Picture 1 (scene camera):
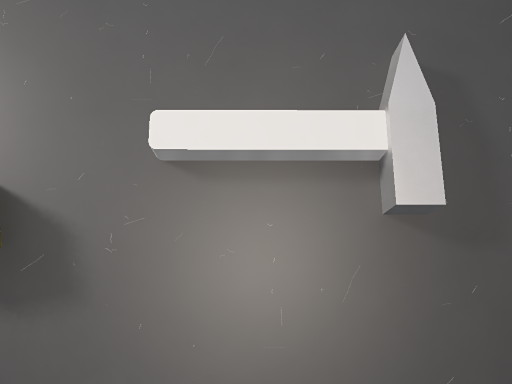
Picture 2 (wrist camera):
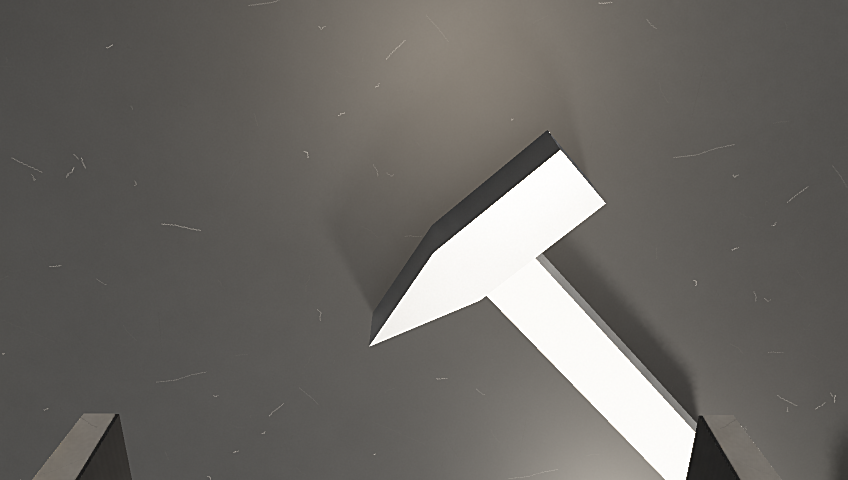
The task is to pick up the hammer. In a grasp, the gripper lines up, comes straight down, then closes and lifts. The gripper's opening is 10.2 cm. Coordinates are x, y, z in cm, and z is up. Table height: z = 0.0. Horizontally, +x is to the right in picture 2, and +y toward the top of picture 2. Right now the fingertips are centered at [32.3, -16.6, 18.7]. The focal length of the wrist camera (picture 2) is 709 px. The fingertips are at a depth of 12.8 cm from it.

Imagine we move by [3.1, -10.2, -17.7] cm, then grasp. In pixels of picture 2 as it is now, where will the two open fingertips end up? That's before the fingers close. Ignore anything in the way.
[371, 366] and [589, 367]

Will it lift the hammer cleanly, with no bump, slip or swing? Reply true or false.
false
